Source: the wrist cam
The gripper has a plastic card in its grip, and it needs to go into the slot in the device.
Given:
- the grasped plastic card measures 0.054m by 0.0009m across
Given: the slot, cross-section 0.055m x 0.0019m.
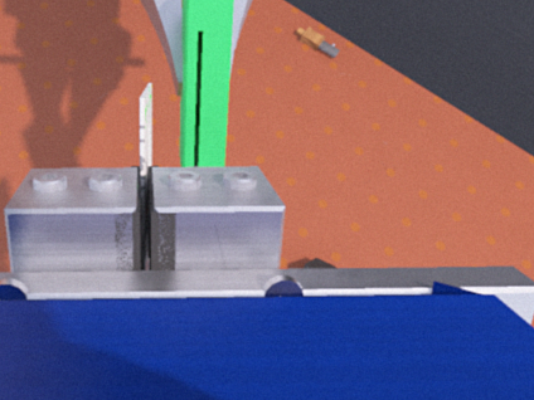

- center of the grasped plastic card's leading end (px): [150, 159]
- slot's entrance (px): [198, 106]
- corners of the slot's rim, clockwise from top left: [197, 32], [203, 32], [198, 172], [193, 172]
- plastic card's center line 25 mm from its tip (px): [149, 175]
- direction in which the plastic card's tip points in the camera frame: [0.01, -0.20, 0.98]
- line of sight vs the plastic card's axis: 11°
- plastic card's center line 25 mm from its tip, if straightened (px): [148, 190]
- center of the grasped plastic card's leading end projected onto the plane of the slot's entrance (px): [151, 142]

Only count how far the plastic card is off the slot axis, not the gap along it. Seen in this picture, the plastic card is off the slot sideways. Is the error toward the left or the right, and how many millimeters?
Toward the left, 18.7 mm

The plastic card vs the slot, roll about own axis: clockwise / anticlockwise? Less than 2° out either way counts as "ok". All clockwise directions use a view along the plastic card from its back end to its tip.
ok

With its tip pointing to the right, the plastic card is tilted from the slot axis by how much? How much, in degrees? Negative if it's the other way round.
-1

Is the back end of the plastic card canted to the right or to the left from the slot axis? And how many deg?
1° right

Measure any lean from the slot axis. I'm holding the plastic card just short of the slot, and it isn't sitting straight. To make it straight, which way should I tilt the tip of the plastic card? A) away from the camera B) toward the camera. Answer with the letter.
B

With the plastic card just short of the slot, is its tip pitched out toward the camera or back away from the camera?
Back away from the camera

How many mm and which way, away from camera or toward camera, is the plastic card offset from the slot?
13.2 mm away from the camera.

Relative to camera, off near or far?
Far
